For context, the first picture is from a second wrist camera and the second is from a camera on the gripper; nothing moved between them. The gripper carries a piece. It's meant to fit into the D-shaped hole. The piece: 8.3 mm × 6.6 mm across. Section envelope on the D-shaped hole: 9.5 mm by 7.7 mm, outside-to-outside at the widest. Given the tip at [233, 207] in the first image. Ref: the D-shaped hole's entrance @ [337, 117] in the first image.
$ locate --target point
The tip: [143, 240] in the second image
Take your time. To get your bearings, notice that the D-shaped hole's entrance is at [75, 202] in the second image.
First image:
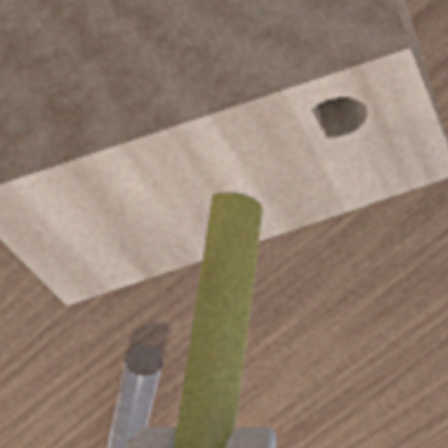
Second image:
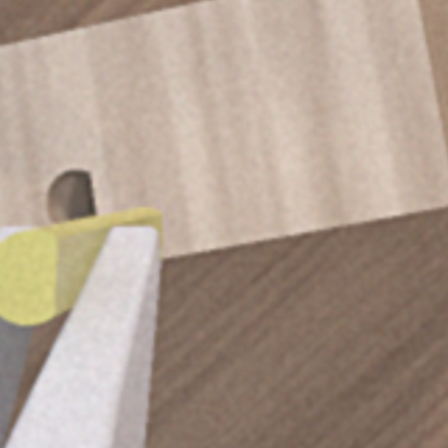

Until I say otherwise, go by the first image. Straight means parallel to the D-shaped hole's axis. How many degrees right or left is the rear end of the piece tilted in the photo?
15.2° left.

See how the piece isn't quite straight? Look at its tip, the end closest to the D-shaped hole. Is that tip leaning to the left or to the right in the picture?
Right

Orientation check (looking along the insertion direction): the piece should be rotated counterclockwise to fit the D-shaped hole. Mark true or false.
True

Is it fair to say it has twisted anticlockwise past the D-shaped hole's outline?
No

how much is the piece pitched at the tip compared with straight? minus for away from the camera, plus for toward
+4.4°

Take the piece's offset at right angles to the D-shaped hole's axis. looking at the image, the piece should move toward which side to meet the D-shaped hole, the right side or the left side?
the right side

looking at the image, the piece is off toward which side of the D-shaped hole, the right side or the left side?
the left side

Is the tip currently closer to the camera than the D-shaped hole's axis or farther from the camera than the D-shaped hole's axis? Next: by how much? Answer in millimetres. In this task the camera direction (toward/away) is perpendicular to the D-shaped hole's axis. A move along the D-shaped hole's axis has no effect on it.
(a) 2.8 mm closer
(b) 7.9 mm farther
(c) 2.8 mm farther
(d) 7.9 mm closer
a

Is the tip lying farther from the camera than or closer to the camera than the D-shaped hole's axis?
closer
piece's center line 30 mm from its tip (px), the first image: [204, 408]
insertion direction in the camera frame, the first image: [-0.27, -0.76, 0.59]
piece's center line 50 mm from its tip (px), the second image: [53, 269]
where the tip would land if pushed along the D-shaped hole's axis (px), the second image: [189, 226]
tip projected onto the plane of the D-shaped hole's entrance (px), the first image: [219, 128]

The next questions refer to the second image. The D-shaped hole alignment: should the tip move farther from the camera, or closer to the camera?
farther

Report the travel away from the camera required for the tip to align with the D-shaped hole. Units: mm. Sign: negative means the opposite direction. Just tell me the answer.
16.0
